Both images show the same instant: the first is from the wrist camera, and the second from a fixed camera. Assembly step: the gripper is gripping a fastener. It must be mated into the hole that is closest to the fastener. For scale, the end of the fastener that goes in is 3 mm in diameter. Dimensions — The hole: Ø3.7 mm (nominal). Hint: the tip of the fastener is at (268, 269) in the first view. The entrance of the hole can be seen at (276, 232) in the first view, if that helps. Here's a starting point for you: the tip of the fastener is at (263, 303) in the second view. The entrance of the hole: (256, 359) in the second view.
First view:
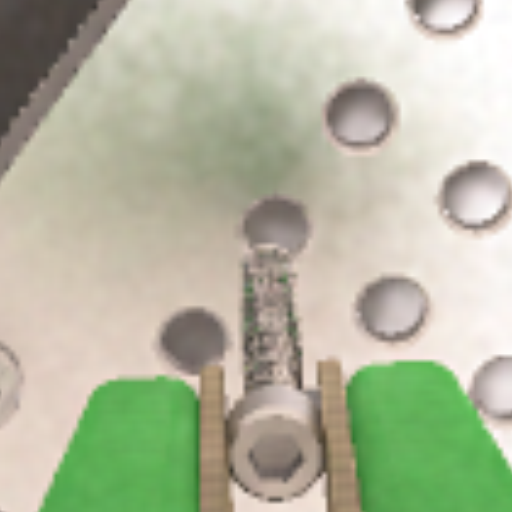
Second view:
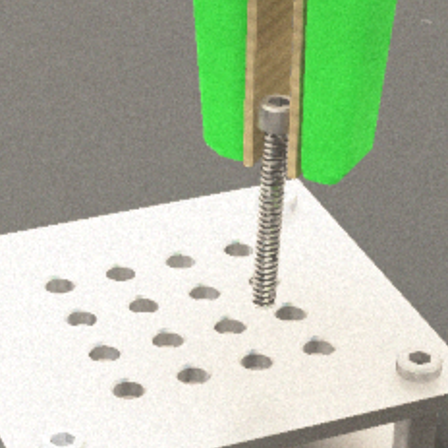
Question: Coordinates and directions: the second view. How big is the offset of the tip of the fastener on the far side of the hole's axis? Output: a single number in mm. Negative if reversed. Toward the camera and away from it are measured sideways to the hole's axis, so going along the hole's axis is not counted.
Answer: -0.3

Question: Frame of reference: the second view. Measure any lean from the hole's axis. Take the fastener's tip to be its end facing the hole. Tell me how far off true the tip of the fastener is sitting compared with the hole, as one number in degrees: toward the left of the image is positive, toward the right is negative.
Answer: 2°

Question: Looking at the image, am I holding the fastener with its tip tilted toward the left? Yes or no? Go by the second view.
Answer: Yes

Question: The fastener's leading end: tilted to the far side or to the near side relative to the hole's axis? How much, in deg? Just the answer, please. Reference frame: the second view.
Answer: near side, 4 degrees

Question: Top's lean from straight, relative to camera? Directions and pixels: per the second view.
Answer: 4° away from the camera.
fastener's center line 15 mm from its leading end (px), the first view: (272, 372)
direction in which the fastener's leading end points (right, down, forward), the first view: [0.03, -0.25, 0.97]
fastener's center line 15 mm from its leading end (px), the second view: (272, 186)
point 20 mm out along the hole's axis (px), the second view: (261, 210)
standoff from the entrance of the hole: 7.9 mm
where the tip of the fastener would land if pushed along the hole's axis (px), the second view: (261, 361)
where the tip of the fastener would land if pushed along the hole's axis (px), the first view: (265, 232)

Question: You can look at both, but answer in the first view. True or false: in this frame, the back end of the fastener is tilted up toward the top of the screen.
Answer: False
